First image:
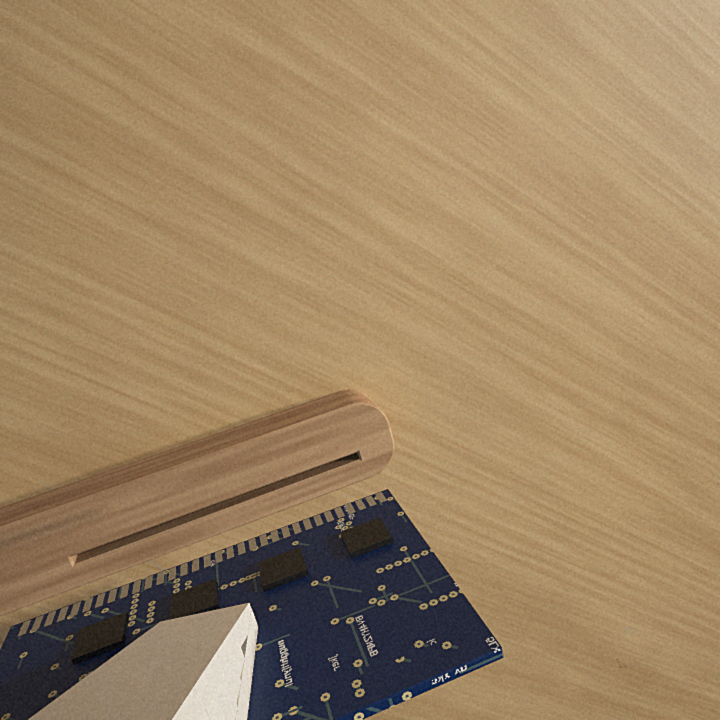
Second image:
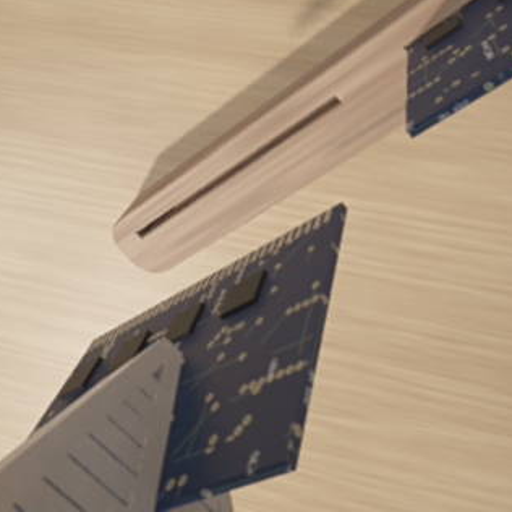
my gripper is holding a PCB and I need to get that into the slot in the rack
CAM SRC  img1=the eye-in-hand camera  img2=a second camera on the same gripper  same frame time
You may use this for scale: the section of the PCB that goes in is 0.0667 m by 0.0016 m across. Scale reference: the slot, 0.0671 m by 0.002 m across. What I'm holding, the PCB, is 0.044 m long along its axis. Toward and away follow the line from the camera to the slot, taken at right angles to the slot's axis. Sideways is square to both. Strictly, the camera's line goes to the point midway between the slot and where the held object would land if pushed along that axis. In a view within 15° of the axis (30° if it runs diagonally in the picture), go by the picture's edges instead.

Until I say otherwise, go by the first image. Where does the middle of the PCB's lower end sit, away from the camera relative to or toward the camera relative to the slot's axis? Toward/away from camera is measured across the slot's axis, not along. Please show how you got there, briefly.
The first image: leading end at (212, 556), slot at (222, 506)
The second image: leading end at (204, 282), slot at (228, 174)
Let g be the gap along the axis, d the offset away from the first image's camera, and s the offset to the right in the first image
s ≈ -2.5 mm
In the first image it looks 8.3 mm out along the axis: 0.44 g + 0.9 d + 0.02 s = 8.3
In the second image it looks 19.7 mm out along the axis: 0.58 g - 0.48 d + 0.65 s = 19.7
Solving: g = 31.6 mm, d = -6.2 mm
So: toward

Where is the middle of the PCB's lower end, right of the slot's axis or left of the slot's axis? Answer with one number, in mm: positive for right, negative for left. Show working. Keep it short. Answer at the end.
Leading end at (212, 556), slot at (222, 506)
Gap along the axis ≈ 31.6 mm
Pushed straight in, it lands at (209, 482)
Its miss has a component of 11.3 px left
Scale that way ≈ 4.56 px/mm
Offset = 11.3 / 4.56 = 2.5 mm
So: -2.5

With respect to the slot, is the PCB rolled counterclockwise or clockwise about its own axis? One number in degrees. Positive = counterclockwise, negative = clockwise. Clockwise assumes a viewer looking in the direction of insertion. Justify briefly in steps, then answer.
Across its leading end, its midline runs from (21, 626) to (382, 494)
Matched to the slot, that would run from (22, 629) to (381, 491)
So it's rolled about 1° clockwise
So: -1

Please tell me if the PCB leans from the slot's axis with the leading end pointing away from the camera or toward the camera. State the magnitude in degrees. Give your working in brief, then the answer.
Leading end at (212, 556)
10 mm back along its center line: (213, 589)
If it were straight, that would be at (213, 589)
The difference has a component of 0.2 px away from the camera
At about 5.59 px/mm, that's 0.2 / 5.59 = 0.0 mm
Its back end leans asin(0.0 / 10) = 0° that way
So: 0 degrees
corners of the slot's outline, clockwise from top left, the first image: (74, 556), (354, 453), (356, 461), (78, 563)
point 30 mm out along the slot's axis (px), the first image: (228, 580)
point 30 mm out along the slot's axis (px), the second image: (181, 254)
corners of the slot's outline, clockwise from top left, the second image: (138, 231), (332, 98), (338, 104), (144, 236)
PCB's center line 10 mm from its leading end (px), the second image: (184, 321)
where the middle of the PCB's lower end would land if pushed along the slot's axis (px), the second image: (248, 192)

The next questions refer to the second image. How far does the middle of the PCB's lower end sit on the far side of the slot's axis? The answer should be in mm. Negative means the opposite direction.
1.9

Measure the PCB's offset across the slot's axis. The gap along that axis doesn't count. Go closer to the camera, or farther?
Closer.
